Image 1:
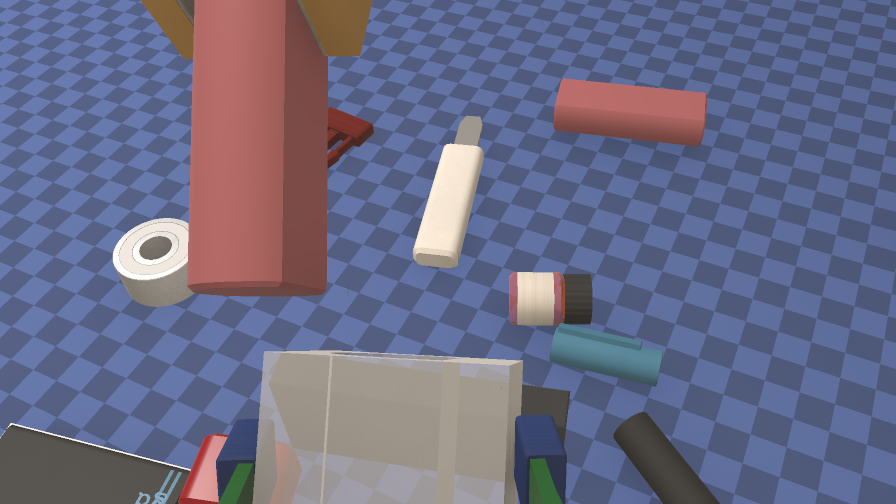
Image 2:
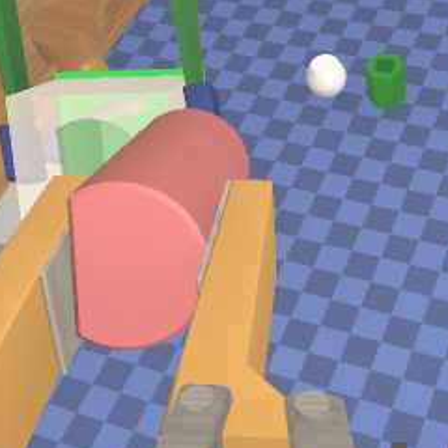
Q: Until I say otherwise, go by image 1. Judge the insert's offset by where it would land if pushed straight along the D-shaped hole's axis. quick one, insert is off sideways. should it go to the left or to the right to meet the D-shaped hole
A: to the right

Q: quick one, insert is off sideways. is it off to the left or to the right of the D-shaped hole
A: to the left

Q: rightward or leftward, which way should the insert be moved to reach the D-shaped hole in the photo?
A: rightward

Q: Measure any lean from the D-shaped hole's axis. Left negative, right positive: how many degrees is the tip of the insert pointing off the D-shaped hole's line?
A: 3°

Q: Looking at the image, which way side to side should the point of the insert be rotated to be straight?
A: Left

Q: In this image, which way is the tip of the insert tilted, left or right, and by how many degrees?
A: Right, 3 degrees
